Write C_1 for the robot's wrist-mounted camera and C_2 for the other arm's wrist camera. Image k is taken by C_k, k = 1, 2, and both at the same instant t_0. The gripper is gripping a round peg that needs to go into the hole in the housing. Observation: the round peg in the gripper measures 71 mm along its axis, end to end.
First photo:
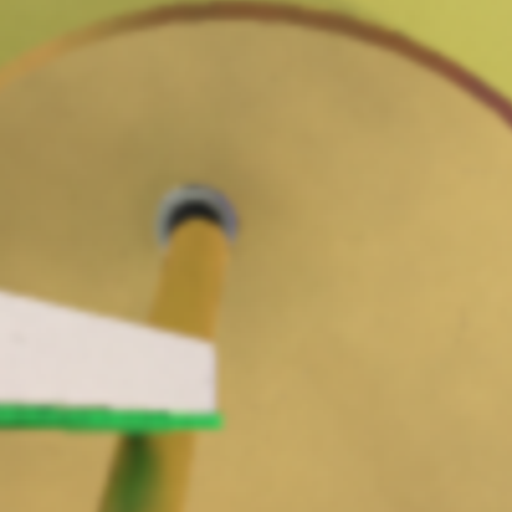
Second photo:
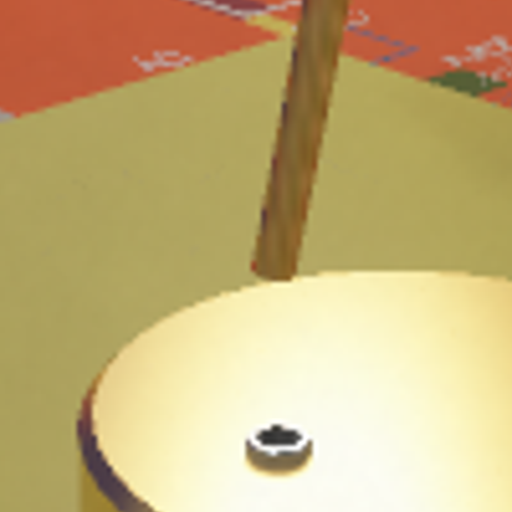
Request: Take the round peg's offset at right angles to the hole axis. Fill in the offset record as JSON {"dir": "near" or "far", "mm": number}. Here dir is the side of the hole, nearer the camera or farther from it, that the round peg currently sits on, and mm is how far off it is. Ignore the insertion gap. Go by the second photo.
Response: {"dir": "far", "mm": 1.6}
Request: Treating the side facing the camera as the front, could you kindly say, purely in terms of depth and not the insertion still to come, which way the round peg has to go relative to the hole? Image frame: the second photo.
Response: Toward the front
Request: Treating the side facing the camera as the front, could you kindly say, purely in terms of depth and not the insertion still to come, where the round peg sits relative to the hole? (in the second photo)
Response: Behind it
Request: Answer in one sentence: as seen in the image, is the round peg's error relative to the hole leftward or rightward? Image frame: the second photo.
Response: Its error is leftward.
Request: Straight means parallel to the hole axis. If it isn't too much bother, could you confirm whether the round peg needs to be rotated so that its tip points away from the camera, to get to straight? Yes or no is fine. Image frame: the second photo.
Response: Yes
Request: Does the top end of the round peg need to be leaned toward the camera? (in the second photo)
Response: Yes
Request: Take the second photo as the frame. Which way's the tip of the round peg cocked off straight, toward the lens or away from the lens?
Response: Toward
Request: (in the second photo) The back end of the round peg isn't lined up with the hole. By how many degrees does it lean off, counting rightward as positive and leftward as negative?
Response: +9°
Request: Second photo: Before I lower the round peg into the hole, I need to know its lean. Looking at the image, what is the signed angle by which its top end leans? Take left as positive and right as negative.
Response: -9°
